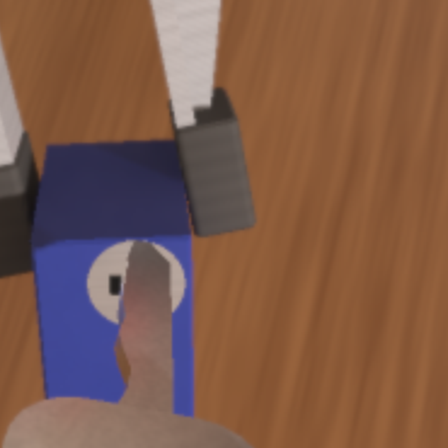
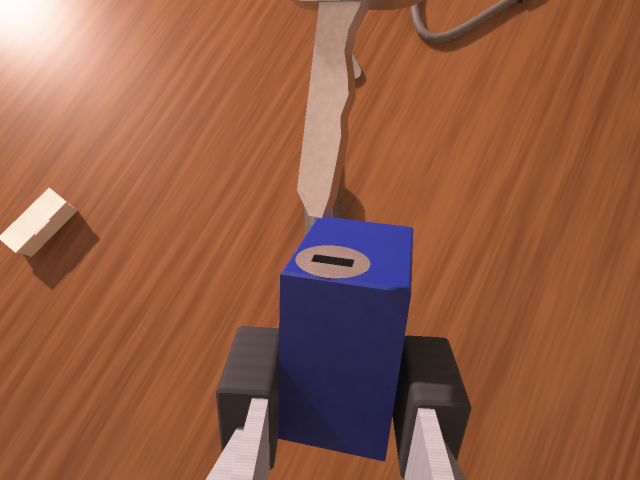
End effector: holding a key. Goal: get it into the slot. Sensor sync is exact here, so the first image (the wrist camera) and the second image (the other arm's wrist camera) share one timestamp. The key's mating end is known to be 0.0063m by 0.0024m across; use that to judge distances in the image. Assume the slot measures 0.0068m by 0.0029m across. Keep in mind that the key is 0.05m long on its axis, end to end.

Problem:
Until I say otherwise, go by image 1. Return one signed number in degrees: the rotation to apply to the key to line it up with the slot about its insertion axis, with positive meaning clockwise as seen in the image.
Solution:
-15
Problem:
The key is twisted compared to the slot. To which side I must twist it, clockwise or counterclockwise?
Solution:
Counterclockwise
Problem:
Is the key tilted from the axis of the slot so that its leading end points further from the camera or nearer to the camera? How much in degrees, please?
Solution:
11° nearer
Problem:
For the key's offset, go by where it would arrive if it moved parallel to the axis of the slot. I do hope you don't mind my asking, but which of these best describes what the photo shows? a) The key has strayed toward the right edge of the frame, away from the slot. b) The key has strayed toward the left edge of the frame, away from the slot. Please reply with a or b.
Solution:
a
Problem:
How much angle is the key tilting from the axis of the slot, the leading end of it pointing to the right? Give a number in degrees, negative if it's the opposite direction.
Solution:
2
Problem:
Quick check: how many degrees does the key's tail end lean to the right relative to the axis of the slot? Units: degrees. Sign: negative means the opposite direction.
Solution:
-2
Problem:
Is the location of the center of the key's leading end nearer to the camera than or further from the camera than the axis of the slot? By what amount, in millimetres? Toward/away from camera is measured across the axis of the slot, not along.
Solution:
10 mm nearer
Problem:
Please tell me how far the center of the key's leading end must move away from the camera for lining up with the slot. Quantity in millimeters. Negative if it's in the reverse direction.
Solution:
10
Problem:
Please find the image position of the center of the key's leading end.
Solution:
[140, 249]
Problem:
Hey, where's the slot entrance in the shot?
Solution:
[136, 284]
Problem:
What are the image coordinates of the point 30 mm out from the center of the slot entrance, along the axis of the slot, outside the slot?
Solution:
[141, 425]
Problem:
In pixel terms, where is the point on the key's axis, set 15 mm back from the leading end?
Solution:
[138, 341]
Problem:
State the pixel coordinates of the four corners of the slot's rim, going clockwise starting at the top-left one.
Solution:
[108, 275], [162, 272], [163, 293], [109, 295]
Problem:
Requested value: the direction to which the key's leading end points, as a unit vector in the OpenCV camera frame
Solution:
[0.05, -0.62, 0.79]
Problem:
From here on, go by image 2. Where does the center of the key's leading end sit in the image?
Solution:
[319, 216]
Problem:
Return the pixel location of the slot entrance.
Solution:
[332, 260]
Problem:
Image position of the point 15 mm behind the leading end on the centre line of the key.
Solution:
[334, 98]
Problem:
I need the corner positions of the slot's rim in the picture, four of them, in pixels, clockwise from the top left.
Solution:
[314, 254], [354, 259], [352, 267], [310, 261]
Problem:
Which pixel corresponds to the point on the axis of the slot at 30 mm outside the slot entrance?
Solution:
[346, 63]
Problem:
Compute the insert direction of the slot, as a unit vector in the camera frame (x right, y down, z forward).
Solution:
[-0.05, 0.92, 0.39]
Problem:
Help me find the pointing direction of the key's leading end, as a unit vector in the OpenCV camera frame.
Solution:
[-0.13, 0.97, 0.21]
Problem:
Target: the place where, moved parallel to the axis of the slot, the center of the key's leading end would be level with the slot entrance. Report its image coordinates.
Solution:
[315, 290]
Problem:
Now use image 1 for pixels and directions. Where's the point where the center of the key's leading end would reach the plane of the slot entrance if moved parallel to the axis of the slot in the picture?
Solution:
[138, 208]
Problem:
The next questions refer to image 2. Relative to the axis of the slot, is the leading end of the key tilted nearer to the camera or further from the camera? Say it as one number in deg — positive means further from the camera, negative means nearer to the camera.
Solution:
-11
